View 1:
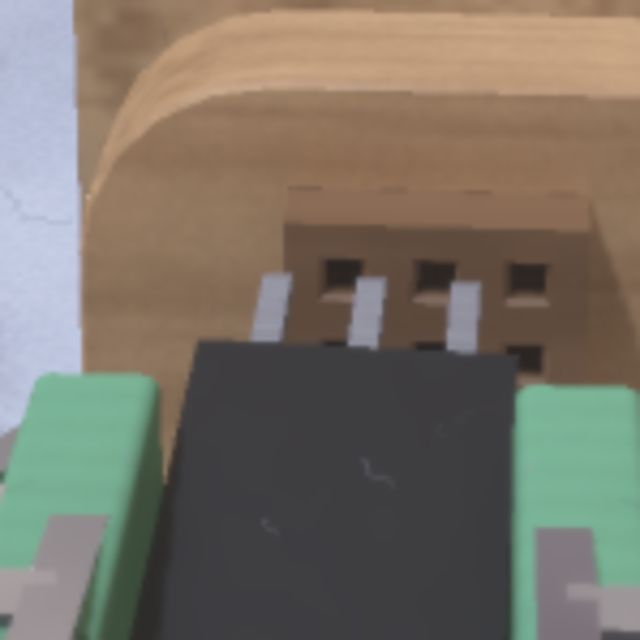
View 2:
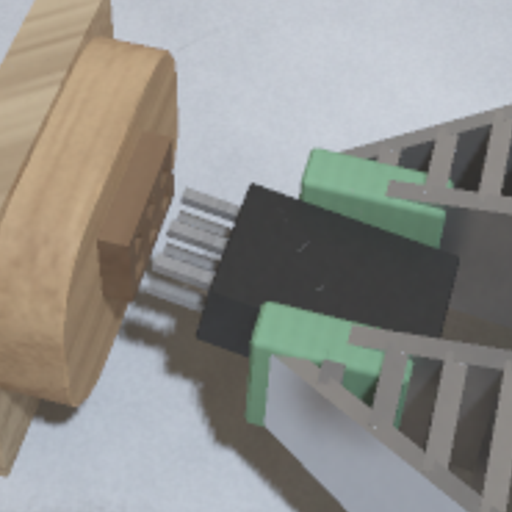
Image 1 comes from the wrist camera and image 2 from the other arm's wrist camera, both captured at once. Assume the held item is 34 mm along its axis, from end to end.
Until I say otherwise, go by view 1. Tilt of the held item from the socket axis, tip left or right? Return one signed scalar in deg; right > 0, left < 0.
1
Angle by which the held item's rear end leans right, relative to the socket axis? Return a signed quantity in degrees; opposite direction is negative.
-1
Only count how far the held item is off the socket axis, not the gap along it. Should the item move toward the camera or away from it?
away
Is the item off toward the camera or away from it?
toward
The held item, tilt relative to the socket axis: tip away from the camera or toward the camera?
Toward
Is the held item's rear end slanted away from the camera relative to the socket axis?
Yes
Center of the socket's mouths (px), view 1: (434, 323)
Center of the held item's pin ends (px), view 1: (371, 327)
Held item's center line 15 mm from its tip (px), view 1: (343, 546)
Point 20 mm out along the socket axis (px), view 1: (421, 563)
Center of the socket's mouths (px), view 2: (152, 219)
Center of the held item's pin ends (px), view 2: (166, 239)
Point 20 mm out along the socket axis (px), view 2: (309, 254)
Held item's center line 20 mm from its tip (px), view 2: (321, 295)
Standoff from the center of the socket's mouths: 2.8 mm
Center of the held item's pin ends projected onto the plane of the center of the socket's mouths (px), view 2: (143, 234)
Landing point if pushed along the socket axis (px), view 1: (374, 297)
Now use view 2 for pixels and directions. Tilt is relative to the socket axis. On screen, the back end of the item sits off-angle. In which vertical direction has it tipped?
Down
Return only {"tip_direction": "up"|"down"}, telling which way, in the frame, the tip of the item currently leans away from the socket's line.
{"tip_direction": "up"}
